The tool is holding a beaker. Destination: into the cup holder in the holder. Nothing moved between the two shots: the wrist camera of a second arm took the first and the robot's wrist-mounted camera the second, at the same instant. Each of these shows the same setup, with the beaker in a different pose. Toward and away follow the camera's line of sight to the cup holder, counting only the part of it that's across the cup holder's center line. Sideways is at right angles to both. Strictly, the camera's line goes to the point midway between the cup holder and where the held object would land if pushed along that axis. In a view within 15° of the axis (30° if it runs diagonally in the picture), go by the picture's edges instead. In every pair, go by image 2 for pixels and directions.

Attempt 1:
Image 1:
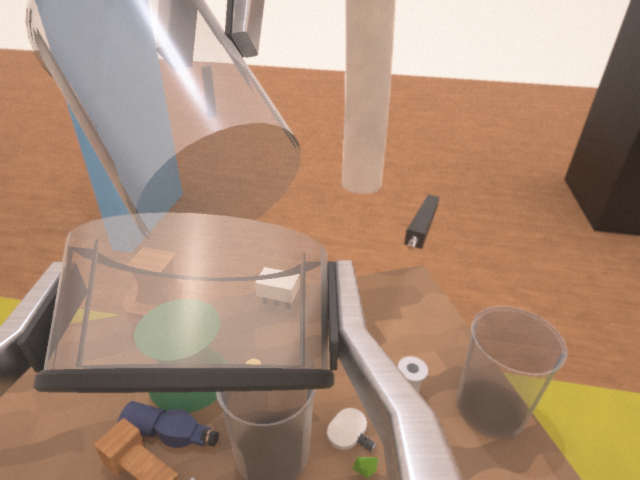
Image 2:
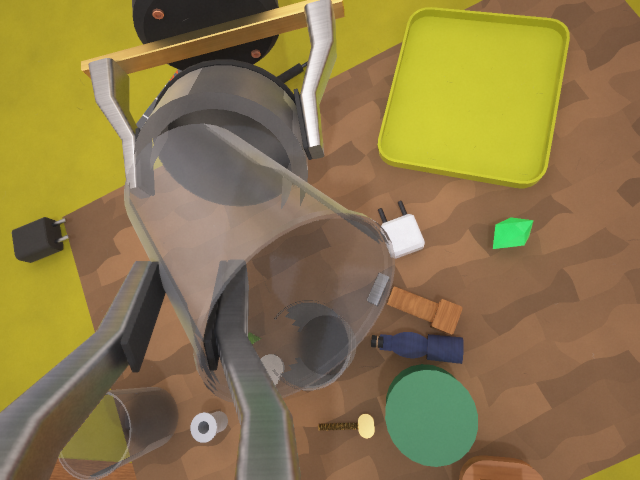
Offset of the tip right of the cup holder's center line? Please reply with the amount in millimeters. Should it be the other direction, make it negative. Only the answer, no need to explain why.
-8.5
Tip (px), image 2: (195, 190)
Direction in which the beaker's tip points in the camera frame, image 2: [-0.56, -0.49, 0.67]
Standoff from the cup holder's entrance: 18.4 mm

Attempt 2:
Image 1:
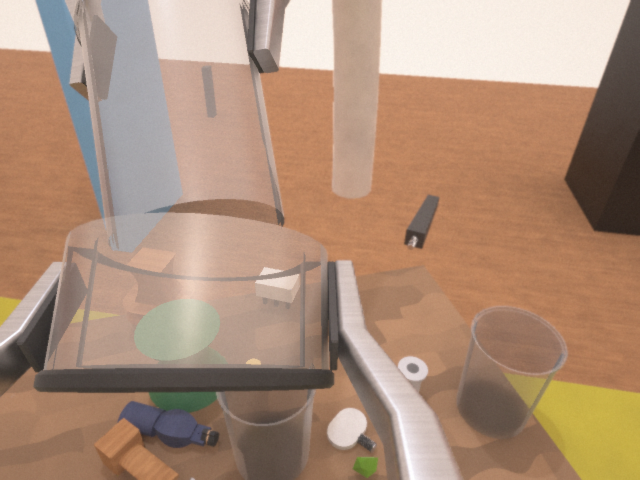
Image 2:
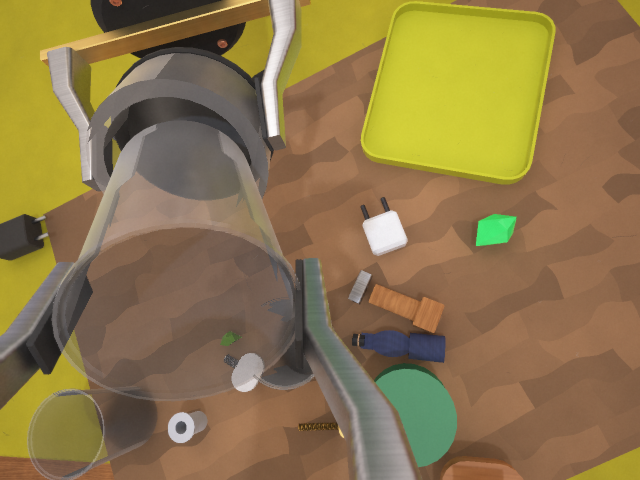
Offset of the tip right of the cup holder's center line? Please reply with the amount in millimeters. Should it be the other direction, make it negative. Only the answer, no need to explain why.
4.6
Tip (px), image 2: (185, 184)
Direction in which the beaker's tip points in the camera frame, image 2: [-0.24, -0.55, 0.80]
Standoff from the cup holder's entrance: 7.7 mm

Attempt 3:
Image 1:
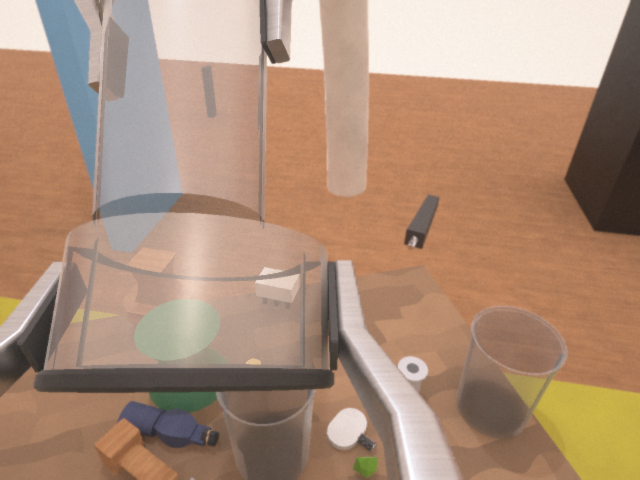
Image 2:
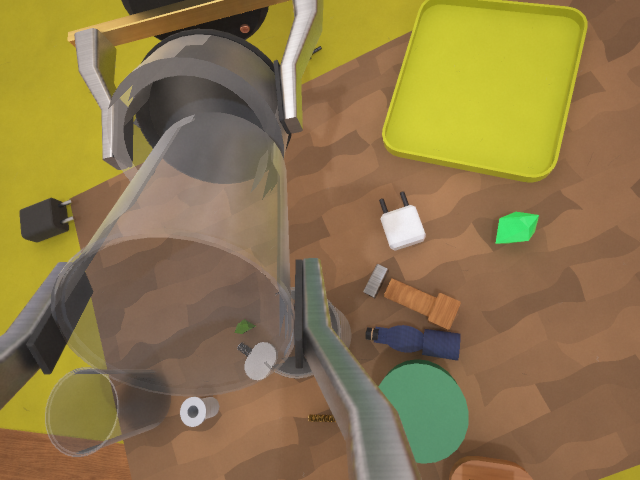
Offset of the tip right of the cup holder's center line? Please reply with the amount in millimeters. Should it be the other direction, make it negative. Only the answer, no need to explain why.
13.3
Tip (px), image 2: (221, 175)
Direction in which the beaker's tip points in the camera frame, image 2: [-0.04, -0.61, 0.79]
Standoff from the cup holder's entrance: 12.4 mm

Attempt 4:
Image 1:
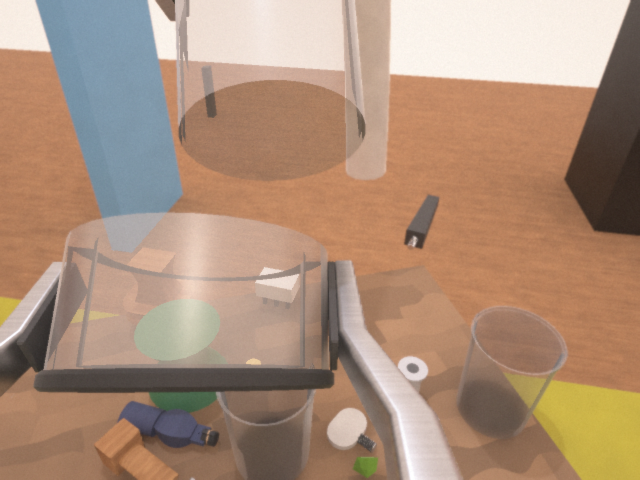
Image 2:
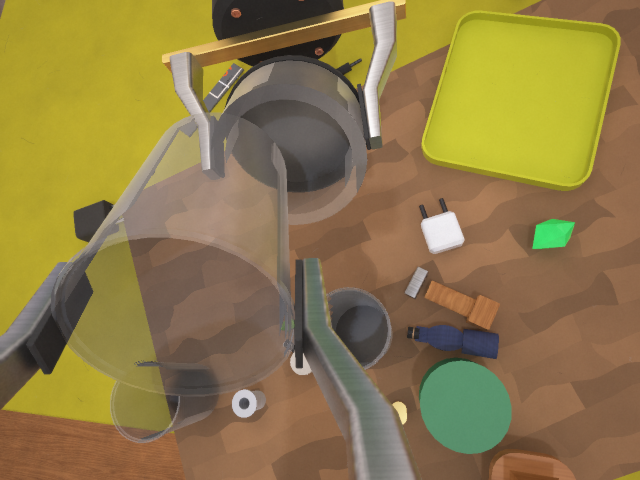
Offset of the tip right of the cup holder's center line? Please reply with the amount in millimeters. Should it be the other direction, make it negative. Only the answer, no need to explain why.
-26.1
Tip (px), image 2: (221, 175)
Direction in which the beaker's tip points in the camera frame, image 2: [-0.04, -0.61, 0.79]
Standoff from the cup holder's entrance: 30.7 mm
